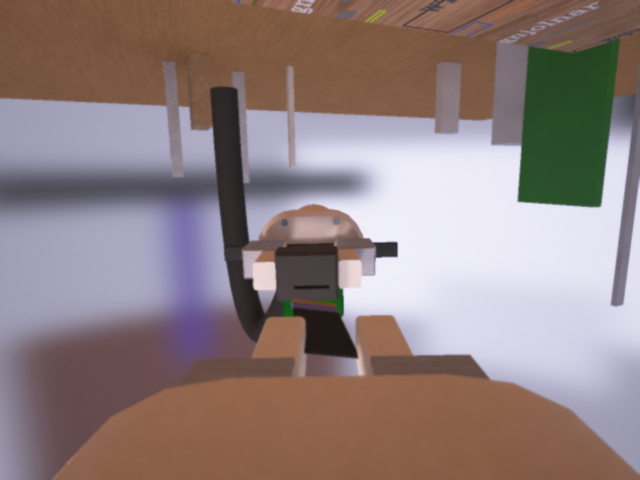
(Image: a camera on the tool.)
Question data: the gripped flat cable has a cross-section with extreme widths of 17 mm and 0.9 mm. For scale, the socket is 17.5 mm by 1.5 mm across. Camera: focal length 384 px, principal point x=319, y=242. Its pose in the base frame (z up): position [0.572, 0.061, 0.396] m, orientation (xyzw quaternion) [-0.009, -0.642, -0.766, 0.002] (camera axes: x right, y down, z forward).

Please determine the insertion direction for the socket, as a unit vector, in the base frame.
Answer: [0.00, 1.00, 0.00]
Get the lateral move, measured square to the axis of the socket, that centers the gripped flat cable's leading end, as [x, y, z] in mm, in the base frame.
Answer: [1.9, 0.0, 7.0]
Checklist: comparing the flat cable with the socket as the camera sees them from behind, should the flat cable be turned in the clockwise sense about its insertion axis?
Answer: No
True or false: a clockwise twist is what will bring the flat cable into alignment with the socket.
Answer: False
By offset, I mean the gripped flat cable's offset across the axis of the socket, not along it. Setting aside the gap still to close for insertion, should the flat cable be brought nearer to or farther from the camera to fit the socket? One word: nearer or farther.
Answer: farther
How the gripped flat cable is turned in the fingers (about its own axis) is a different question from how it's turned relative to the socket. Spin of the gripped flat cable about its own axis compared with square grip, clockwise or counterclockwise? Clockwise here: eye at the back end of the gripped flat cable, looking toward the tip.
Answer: Clockwise
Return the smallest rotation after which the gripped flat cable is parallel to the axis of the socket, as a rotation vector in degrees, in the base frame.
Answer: [0, 0, 7]
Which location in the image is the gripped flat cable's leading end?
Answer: x=313, y=302
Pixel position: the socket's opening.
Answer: x=311, y=287
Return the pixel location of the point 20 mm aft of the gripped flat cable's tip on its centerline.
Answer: x=319, y=321
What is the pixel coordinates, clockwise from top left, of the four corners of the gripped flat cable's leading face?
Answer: x=291, y=298, x=334, y=303, x=334, y=305, x=291, y=300
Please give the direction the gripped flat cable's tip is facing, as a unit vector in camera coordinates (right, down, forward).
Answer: [-0.12, -0.17, 0.98]
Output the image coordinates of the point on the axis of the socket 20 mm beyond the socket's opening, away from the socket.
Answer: x=310, y=300
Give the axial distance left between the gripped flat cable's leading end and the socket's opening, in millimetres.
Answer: 43.1
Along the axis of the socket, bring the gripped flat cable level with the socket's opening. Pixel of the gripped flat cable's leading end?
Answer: x=315, y=273
